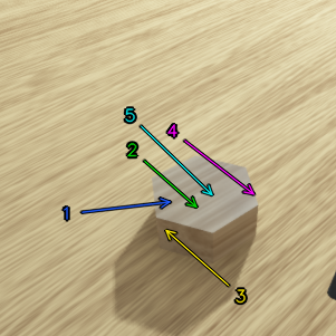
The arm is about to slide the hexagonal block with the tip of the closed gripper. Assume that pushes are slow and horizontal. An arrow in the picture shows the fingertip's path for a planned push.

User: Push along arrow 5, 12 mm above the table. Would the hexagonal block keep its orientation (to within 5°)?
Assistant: No
